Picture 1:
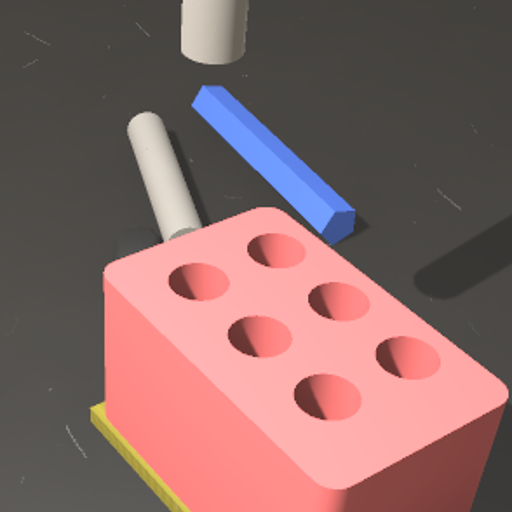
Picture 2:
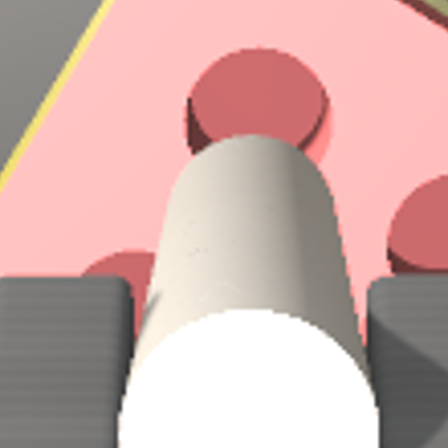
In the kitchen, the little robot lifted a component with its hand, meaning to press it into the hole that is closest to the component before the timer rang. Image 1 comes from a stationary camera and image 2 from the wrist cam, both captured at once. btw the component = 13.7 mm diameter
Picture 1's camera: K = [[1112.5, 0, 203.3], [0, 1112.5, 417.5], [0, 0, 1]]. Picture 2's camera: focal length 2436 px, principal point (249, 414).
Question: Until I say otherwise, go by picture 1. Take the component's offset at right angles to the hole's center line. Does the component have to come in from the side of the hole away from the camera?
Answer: No

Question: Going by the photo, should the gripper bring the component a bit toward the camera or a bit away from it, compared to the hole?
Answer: A bit away from the camera, 0.7 mm.
